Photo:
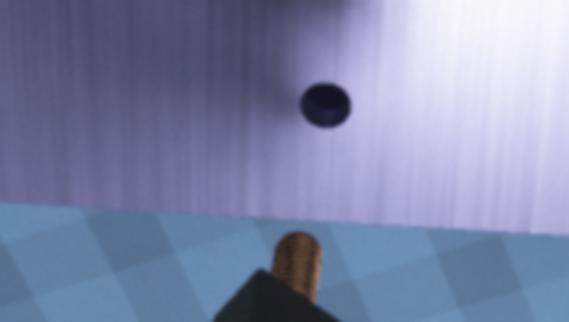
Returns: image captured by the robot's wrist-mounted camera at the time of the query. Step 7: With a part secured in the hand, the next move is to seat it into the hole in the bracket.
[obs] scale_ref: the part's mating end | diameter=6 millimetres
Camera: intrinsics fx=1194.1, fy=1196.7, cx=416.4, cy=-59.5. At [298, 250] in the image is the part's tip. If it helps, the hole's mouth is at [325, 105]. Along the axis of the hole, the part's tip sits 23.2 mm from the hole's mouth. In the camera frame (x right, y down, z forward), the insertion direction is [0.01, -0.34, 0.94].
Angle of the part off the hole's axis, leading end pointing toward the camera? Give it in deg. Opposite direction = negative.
0
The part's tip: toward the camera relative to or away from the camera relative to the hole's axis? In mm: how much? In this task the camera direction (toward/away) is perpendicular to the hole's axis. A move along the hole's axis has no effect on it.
away, 8.0 mm
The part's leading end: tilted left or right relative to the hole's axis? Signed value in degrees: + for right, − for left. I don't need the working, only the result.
0
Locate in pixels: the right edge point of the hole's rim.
[351, 110]
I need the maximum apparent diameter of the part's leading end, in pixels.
47 px
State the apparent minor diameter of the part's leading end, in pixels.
40 px
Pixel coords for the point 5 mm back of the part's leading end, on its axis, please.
[294, 274]
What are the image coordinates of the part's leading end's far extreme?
[295, 269]
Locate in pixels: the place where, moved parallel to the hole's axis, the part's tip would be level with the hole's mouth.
[316, 155]
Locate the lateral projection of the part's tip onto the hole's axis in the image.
[309, 194]
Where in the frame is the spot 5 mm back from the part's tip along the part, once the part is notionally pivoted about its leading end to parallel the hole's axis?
[294, 274]
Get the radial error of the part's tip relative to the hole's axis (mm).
8.0 mm
